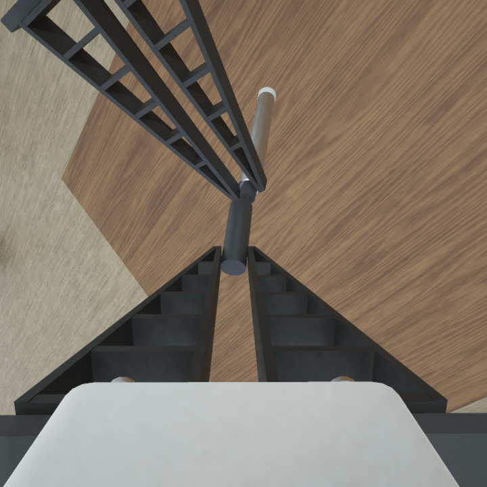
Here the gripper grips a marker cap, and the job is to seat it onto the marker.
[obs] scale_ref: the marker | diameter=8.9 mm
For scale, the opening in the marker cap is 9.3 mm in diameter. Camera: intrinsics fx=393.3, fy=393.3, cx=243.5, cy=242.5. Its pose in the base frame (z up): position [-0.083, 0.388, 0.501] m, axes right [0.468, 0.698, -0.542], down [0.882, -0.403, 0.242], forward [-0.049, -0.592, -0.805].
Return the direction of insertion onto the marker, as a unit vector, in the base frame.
[-0.62, 0.00, -0.78]

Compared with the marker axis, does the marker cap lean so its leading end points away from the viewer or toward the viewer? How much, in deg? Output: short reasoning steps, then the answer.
Leading end at (241, 206)
30 mm back along its center line: (235, 251)
If it were straight, that would be at (232, 250)
The difference has a component of 0.8 px away from the viewer
At about 1.37 px/mm, that's 0.8 / 1.37 = 0.6 mm
Its rear end leans asin(0.6 / 30) = 1° that way, so its leading end points toward the viewer
Answer: toward, 1°

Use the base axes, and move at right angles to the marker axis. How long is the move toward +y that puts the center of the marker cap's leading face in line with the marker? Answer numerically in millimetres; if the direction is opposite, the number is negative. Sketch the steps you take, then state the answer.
Move to the right ≈ 2.3 mm, along [0.63, 0.60, -0.50]
Move away from the viewer ≈ 0.0 mm, along [0.47, -0.80, -0.37]
y: 2.3 × 0.6 + 0.0 × -0.8 = 1.4 mm
Answer: 1.4

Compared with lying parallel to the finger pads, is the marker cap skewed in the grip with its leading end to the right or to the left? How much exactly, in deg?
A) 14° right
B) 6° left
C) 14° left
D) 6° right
D

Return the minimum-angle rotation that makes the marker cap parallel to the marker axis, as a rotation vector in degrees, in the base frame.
[1, -3, 0]

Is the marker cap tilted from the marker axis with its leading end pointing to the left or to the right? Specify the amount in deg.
left, 3°

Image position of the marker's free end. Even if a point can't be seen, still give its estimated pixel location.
(246, 205)

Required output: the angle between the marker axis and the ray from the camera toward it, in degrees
43°

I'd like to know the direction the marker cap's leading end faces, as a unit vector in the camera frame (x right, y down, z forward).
[0.09, -0.76, 0.64]

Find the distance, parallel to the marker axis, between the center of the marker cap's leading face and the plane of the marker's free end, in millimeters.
1.8 mm

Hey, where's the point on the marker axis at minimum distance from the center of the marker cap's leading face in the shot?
(245, 207)

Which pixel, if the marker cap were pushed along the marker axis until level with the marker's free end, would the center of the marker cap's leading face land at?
(241, 204)
